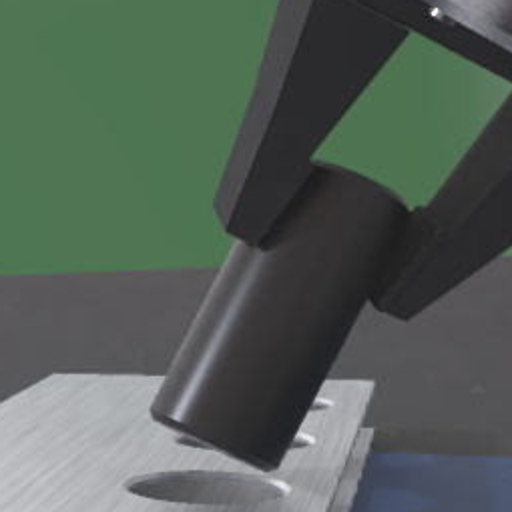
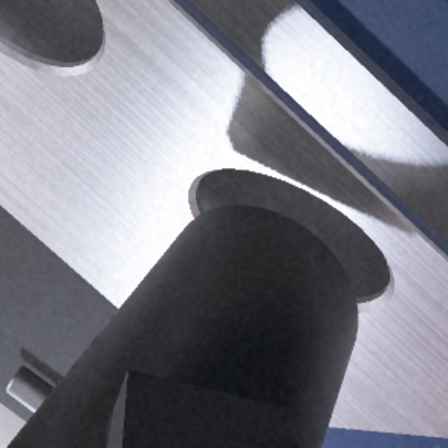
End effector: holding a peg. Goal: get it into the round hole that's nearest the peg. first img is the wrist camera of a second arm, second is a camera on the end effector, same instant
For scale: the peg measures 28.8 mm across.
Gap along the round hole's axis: 8.9 mm

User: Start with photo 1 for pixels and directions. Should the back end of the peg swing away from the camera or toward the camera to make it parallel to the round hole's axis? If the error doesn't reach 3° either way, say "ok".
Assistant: Toward

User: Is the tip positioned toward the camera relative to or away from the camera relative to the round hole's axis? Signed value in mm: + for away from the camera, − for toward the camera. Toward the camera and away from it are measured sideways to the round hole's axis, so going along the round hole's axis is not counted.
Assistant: 0.3
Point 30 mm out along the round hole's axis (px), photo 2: [196, 429]
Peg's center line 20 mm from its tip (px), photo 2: [212, 379]
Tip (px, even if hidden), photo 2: [261, 290]
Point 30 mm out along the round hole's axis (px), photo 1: [207, 348]
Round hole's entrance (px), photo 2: [284, 243]
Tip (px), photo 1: [208, 445]
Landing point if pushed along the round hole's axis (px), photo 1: [208, 486]
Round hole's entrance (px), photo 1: [205, 486]

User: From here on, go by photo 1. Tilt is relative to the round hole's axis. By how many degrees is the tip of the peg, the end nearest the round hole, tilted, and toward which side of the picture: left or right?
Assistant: 25° to the left

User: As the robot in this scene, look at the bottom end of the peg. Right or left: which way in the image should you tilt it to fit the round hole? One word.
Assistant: right
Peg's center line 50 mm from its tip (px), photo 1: [319, 233]
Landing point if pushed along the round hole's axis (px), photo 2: [284, 241]
